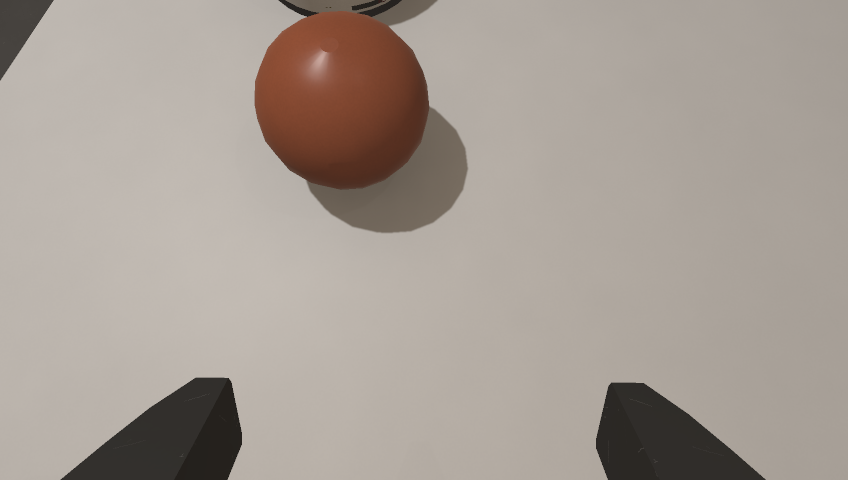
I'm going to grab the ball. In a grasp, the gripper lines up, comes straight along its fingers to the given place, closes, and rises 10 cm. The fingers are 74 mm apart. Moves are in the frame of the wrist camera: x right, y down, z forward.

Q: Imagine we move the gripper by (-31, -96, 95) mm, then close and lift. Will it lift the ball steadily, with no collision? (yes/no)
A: yes

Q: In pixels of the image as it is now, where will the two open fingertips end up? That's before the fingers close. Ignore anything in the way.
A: (250, 83) and (437, 85)

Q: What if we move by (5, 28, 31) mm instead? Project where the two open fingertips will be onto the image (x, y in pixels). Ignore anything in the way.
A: (301, 473) and (579, 476)

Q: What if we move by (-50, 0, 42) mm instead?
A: (118, 359) and (376, 362)

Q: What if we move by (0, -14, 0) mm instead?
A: (237, 338) and (601, 342)

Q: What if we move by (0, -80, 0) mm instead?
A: (237, 14) and (601, 19)

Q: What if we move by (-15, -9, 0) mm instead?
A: (165, 364) and (530, 368)

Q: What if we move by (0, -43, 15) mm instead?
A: (261, 201) and (579, 205)

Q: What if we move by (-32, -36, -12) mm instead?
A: (32, 230) and (449, 235)
